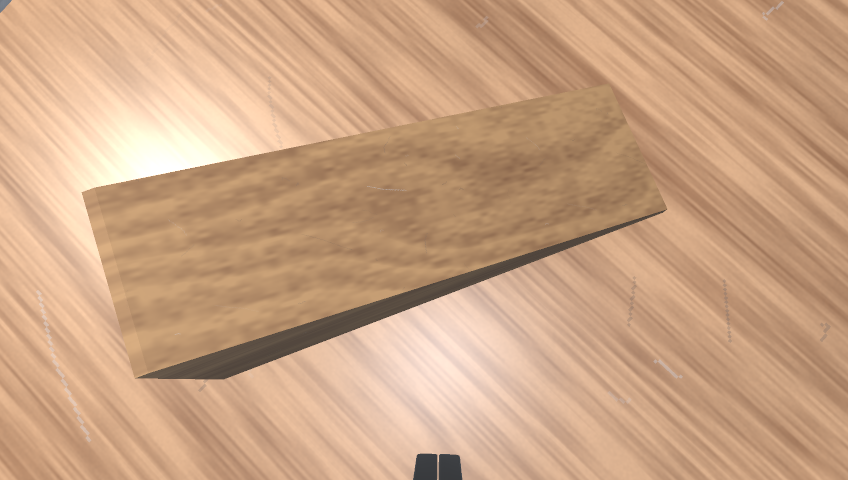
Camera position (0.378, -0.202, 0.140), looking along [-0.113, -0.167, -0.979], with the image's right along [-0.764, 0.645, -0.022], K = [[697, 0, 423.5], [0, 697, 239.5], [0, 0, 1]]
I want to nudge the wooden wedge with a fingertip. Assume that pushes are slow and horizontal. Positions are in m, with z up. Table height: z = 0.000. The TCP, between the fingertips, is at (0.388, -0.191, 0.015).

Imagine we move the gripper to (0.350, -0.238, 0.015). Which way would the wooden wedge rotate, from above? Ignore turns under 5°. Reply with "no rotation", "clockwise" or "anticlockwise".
anticlockwise
